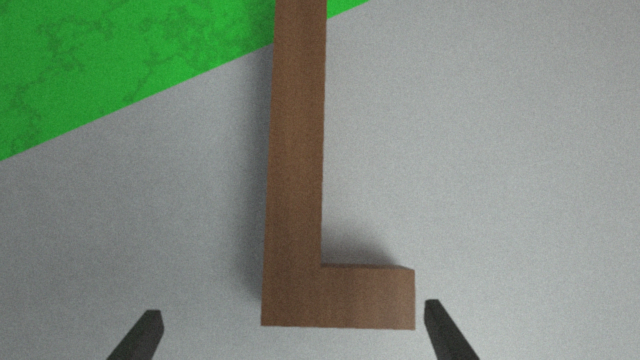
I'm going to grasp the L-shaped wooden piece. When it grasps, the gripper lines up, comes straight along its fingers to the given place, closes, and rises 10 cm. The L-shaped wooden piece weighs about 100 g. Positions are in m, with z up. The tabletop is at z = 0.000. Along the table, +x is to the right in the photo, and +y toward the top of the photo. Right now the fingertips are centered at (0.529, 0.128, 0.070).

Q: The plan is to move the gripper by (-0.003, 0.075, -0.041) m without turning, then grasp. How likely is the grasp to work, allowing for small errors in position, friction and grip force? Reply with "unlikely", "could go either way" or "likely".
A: likely

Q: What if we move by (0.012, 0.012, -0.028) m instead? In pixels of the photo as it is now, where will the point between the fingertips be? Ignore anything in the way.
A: (326, 271)

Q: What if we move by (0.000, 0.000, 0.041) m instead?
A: (281, 348)

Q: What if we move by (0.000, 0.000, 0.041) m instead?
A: (281, 348)

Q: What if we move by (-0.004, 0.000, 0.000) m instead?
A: (283, 314)

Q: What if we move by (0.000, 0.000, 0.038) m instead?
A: (283, 345)

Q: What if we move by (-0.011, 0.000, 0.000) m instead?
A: (260, 314)
